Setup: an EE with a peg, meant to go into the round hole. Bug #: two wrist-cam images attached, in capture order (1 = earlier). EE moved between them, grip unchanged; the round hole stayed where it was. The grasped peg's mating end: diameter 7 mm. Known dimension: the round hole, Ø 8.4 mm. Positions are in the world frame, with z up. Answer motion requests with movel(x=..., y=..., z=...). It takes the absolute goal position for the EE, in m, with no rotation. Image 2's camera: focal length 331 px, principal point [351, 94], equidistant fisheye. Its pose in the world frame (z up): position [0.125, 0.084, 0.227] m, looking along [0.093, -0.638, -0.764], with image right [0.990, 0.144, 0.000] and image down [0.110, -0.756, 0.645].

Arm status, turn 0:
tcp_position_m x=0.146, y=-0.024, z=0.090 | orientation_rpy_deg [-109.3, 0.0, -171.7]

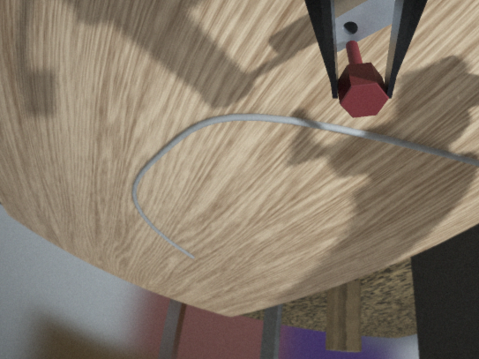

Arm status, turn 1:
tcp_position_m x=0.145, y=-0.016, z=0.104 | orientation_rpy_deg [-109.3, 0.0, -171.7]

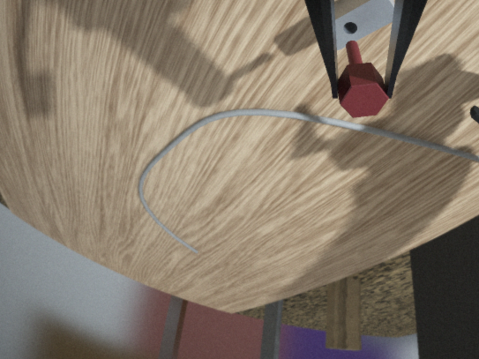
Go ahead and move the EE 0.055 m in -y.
movel(x=0.145, y=-0.071, z=0.104)
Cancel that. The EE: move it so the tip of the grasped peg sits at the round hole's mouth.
movel(x=0.144, y=-0.015, z=0.087)
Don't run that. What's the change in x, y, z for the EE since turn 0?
x=-0.001, y=0.008, z=0.014
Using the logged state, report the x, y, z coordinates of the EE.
x=0.145, y=-0.016, z=0.104
